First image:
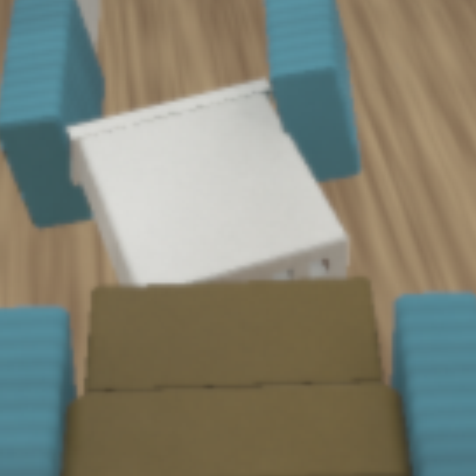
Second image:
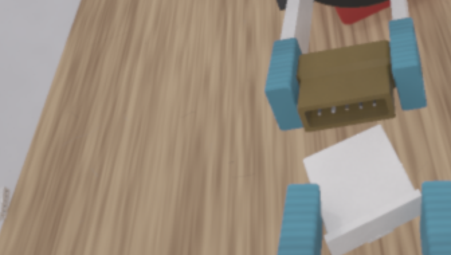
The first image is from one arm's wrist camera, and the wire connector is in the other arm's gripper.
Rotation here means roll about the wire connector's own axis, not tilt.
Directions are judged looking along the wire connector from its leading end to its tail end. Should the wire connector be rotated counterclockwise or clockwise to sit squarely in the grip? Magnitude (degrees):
Counterclockwise, 13 degrees
